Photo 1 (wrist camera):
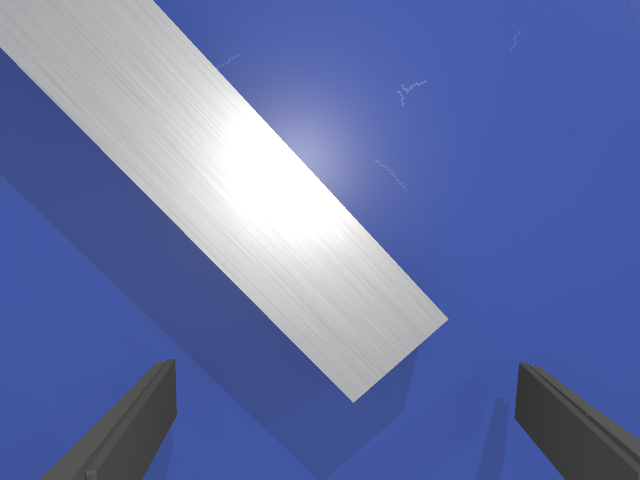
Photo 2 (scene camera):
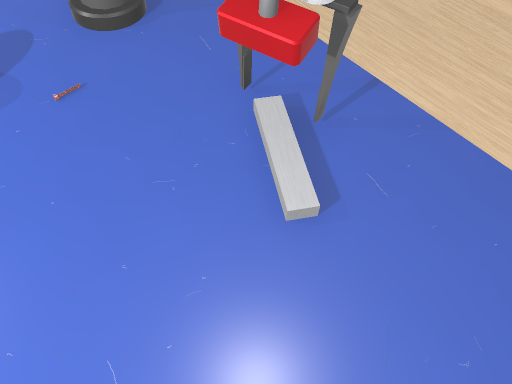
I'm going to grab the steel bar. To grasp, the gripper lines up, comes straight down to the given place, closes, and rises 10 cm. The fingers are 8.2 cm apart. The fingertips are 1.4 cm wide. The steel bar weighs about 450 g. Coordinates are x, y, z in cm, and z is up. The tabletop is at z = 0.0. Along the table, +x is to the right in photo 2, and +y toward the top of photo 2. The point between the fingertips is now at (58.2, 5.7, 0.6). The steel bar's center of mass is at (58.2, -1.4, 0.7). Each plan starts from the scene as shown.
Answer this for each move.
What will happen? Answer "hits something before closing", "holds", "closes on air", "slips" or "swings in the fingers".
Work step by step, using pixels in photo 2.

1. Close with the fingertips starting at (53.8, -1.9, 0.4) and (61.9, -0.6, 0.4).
Open fingertips: (236, 158) and (322, 150)
Their height above the table: 0.4 cm
Way in: clear.
The fingers overlap it by 1.1 cm from their tips.
Width at the pads: 2.8 cm
Once gripped, the pads press on it head-on.
Weight: about 450 g
Center of mass: (283, 152), 0.2 cm horizontally from the middle of where it's gripped
The pads can hold that.
Answer: holds

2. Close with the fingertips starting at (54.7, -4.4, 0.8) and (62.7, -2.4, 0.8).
Open fingertips: (245, 177) and (333, 162)
Their height above the table: 0.8 cm
Way in: clear.
The fingers overlap it by 0.7 cm from their tips.
Width at the pads: 2.8 cm
Once gripped, the pads press on it head-on.
Weight: about 450 g
Center of mass: (283, 152), 2.1 cm horizontally from the middle of where it's gripped
The pads can hold that.
Answer: holds

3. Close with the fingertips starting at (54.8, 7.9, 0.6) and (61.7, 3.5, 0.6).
Open fingertips: (247, 86) and (316, 117)
Their height above the table: 0.6 cm
Way in: clear.
The fingers overlap it by 0.9 cm from their tips.
They meet a corner or a slope.
That's too steep for friction to hold.
Answer: slips

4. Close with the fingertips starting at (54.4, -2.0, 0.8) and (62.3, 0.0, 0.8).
Open fingertips: (242, 157) and (326, 142)
Their height above the table: 0.8 cm
Way in: clear.
The fingers overlap it by 0.7 cm from their tips.
Width at the pads: 2.8 cm
Once gripped, the pads press on it head-on.
Weight: about 450 g
Center of mass: (283, 152), 0.3 cm horizontally from the middle of where it's gripped
The pads can hold that.
Answer: holds

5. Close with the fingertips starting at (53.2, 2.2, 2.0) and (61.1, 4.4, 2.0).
Open fingertips: (231, 115) and (312, 100)
Their height above the table: 2.0 cm
Way in: clear.
Between the pads: nothing. They close 0.5 cm short of it.
Answer: closes on air

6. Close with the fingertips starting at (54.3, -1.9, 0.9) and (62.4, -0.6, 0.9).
Open fingertips: (241, 155) and (327, 146)
Their height above the table: 0.9 cm
Way in: clear.
The fingers overlap it by 0.6 cm from their tips.
Width at the pads: 2.8 cm
Once gripped, the pads press on it head-on.
Weight: about 450 g
Center of mass: (283, 152), 0.1 cm horizontally from the middle of where it's gripped
The pads can hold that.
Answer: holds
